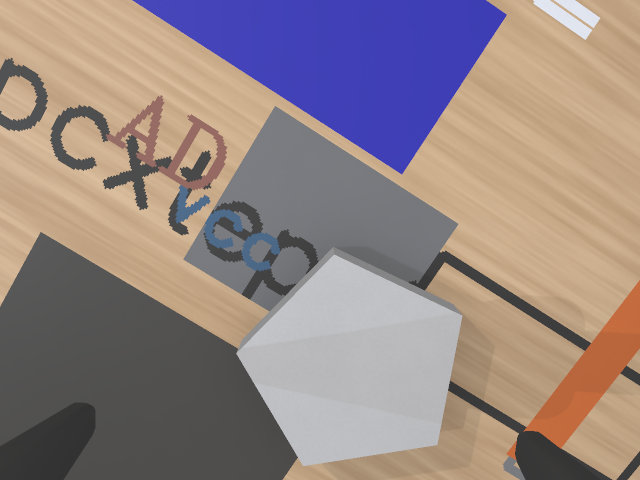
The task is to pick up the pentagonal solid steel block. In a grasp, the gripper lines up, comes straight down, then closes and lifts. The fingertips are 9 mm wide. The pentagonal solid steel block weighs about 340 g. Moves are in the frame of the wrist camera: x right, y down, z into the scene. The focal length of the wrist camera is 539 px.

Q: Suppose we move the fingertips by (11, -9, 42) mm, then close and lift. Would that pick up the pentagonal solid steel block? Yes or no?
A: Yes

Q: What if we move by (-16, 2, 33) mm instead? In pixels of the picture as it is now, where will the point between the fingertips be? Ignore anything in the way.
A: (258, 400)
